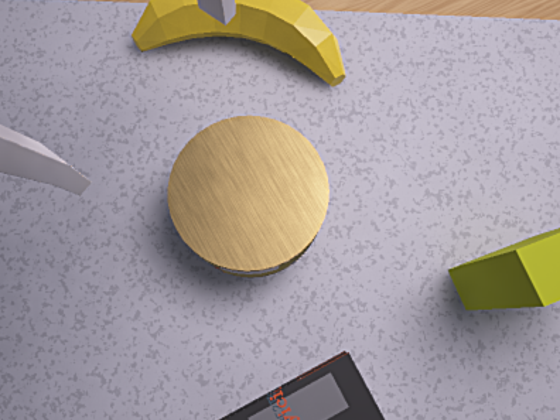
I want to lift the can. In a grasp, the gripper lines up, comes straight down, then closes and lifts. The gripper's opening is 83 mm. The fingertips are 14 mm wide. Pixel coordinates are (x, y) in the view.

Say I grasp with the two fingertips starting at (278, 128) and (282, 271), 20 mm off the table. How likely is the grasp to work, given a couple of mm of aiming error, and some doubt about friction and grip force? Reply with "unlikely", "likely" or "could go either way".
could go either way
